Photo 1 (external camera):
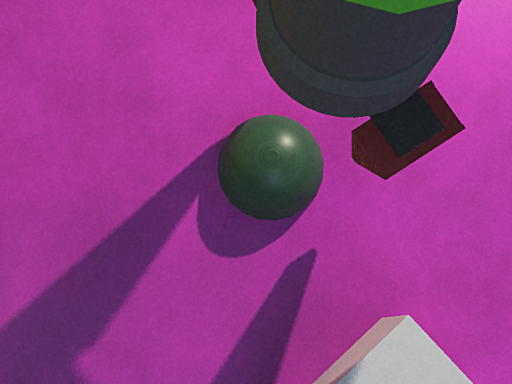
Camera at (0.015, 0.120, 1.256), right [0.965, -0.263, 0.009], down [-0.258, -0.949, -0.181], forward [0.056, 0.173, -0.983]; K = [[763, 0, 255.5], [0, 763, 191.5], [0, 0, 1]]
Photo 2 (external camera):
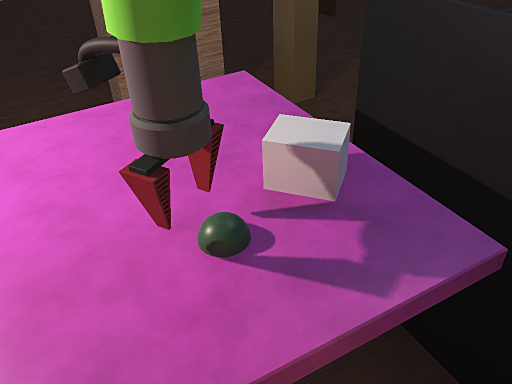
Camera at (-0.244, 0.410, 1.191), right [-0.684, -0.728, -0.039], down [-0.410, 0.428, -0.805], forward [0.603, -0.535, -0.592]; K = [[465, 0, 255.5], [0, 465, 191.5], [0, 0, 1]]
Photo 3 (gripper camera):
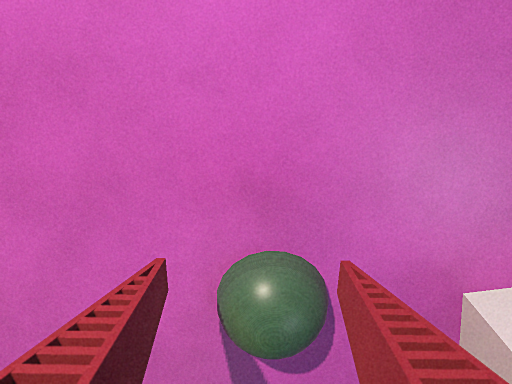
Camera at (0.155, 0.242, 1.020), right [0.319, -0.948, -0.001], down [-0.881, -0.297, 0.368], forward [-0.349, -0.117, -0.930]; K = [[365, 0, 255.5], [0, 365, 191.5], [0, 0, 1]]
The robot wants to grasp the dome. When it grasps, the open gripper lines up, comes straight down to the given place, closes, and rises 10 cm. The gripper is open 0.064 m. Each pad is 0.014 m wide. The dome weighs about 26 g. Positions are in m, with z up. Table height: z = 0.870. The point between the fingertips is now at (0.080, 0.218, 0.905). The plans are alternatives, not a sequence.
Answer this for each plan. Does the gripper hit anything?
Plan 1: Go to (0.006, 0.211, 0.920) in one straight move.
No
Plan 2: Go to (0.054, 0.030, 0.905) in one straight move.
Yes
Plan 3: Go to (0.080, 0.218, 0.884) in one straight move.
No
